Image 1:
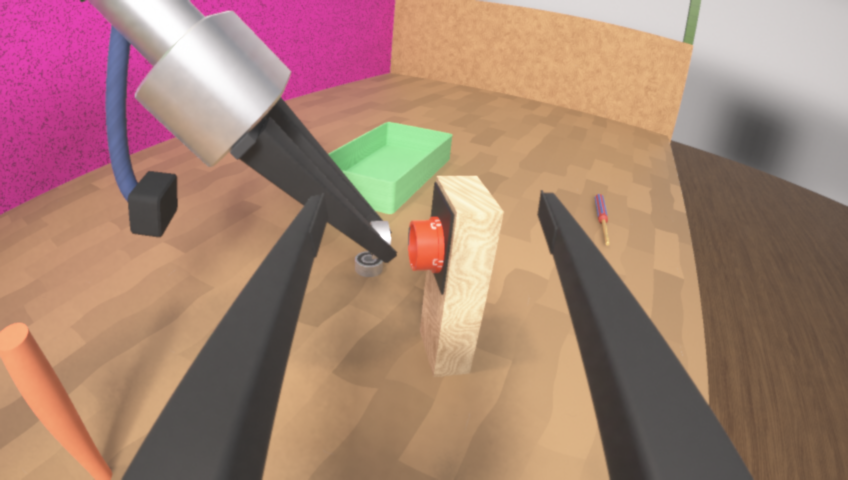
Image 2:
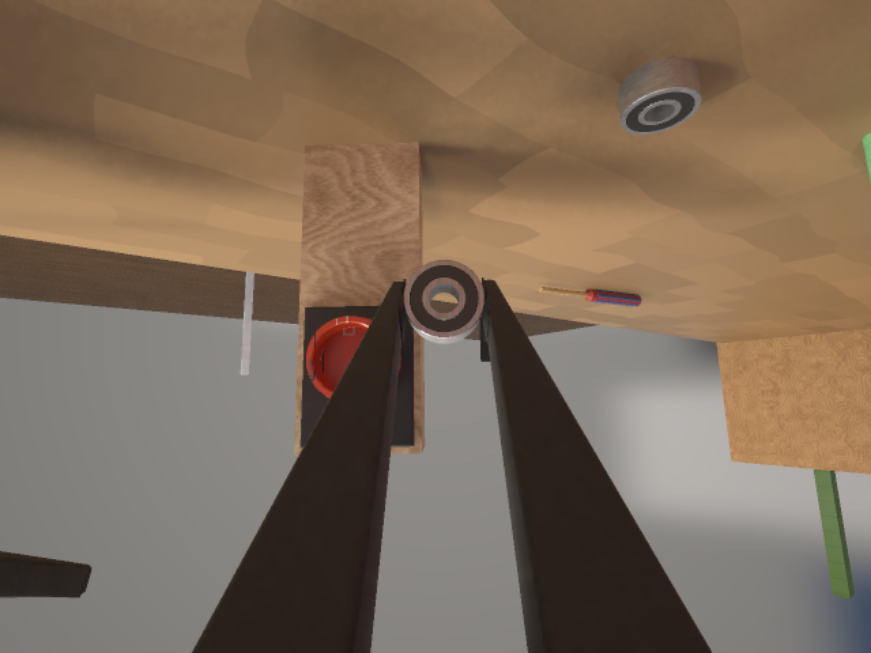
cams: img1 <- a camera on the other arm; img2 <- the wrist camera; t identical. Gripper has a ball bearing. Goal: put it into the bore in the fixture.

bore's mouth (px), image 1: [412, 245]
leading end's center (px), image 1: [387, 239]
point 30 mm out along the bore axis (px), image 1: [363, 247]
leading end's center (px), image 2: [444, 306]
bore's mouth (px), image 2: [348, 358]
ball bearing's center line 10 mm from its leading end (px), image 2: [444, 299]
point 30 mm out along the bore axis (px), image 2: [326, 348]
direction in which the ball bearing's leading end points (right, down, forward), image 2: [0.02, 0.19, 0.98]
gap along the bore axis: 9.9 mm
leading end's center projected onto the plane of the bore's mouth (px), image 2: [444, 312]
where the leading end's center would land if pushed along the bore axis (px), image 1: [401, 238]
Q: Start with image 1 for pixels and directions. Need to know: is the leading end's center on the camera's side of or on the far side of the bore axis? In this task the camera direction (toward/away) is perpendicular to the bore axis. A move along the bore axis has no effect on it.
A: far side
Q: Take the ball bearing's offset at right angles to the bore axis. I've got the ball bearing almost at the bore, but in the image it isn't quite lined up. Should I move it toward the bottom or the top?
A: bottom
